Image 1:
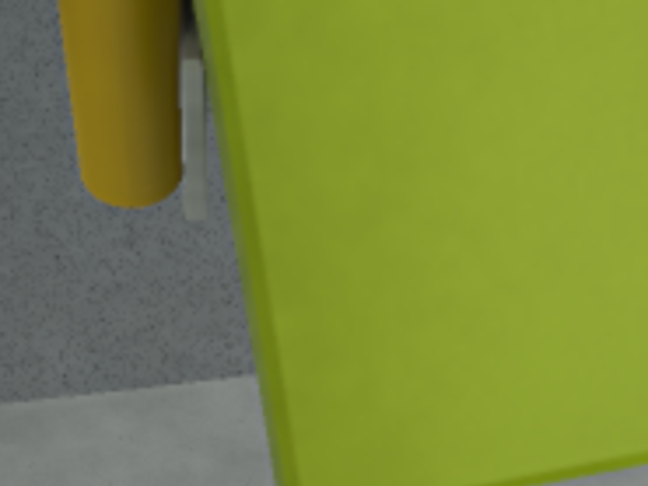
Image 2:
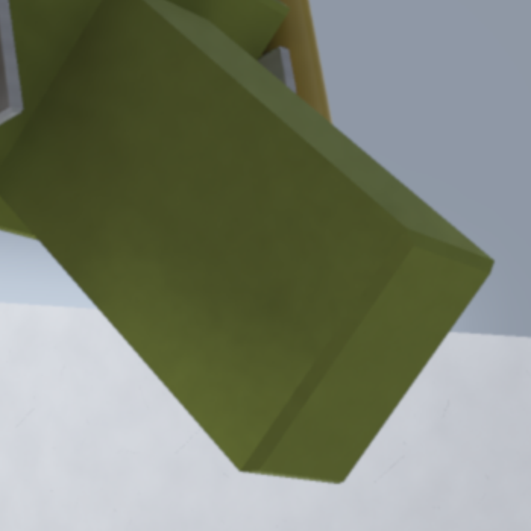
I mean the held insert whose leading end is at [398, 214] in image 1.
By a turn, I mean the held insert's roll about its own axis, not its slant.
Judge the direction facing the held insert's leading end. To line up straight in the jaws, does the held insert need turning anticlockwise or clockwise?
anticlockwise
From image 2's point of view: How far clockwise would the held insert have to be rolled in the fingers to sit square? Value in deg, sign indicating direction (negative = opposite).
-11.0
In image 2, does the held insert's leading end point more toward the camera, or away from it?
toward
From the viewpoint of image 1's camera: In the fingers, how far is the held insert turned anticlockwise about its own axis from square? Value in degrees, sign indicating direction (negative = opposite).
11.0
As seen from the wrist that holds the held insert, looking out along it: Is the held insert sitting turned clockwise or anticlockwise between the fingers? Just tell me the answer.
anticlockwise
